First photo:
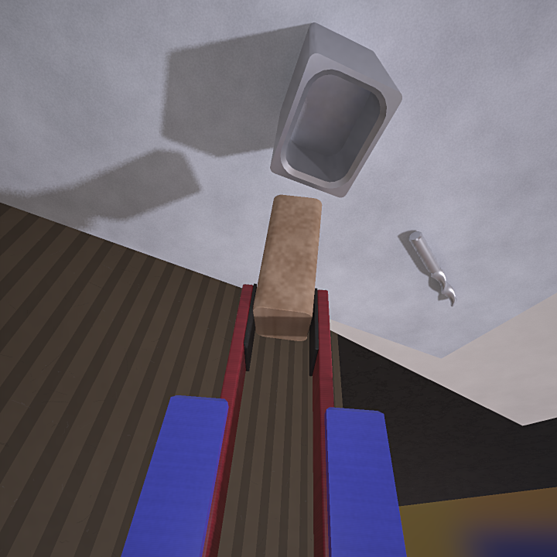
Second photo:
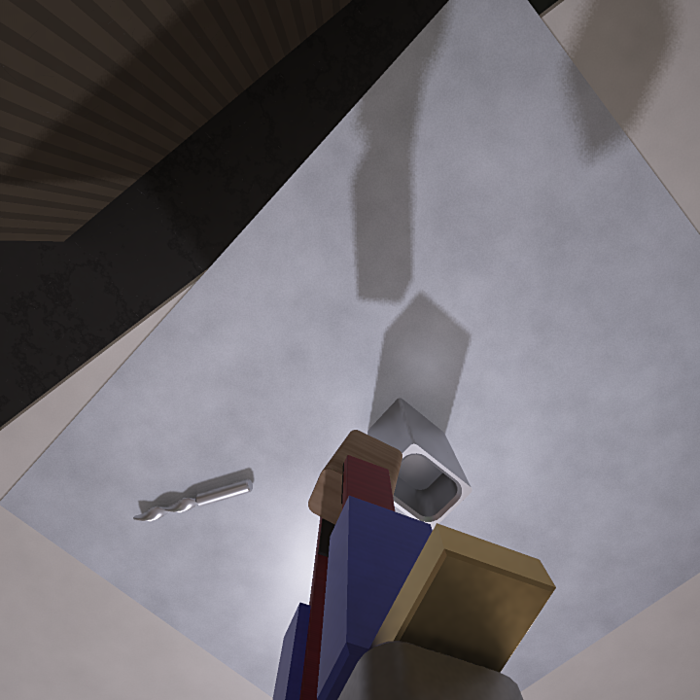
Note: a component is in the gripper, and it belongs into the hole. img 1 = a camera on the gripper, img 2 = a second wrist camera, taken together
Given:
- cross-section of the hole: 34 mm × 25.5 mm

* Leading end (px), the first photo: (296, 219)
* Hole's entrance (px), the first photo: (330, 136)
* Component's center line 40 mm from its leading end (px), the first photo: (284, 307)
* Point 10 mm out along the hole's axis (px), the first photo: (331, 148)
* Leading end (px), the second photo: (370, 457)
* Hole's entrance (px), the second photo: (421, 488)
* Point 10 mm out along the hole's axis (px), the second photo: (425, 500)
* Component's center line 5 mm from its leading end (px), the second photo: (368, 460)
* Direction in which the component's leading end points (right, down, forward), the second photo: [0.21, -0.11, 0.97]
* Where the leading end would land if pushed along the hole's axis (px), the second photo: (369, 450)
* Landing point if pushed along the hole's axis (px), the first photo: (296, 212)

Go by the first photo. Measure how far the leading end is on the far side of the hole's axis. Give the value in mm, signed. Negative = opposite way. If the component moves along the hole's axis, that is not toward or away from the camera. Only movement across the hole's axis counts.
30.9

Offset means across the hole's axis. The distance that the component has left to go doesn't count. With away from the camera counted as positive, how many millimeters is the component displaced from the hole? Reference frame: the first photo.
30.9 mm

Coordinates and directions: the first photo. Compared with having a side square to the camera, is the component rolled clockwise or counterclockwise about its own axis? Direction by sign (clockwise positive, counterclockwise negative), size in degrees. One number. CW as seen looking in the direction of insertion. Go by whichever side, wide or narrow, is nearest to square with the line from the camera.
-2

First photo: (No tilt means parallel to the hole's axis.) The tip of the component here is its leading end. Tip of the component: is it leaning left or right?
Right.

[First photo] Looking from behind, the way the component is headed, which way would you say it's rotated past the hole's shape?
Counterclockwise.

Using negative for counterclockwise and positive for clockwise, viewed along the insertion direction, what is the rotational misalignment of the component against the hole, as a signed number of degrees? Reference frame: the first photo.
-18°

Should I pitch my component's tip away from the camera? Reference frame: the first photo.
Yes.

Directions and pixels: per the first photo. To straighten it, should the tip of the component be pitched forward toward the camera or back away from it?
The tip should be pitched back away from the camera.
